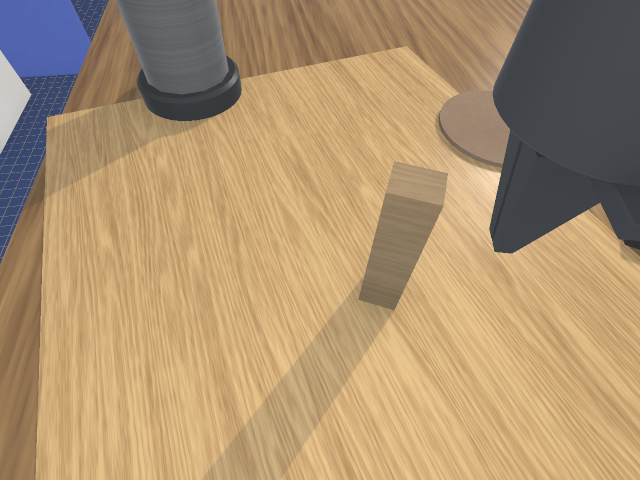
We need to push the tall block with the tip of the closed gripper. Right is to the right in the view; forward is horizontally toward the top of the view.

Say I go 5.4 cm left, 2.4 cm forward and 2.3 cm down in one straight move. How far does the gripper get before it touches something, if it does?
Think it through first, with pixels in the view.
Path of the gripper's tip: (499, 242) to (370, 228)
Height above the table: 6.3 cm to 3.9 cm
After 2.2 cm, a finger hits the tall block at (447, 173).
Answer: About 2.2 cm
